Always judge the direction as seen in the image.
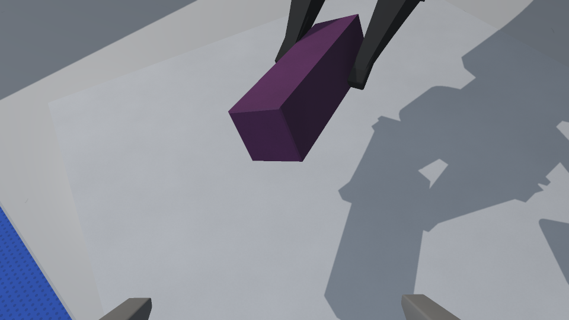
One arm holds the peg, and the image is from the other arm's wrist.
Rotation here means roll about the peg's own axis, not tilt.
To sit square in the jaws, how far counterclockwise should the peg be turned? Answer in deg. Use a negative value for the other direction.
-24
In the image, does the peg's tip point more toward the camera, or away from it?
toward
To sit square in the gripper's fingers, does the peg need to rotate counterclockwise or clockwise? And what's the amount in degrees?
24° clockwise
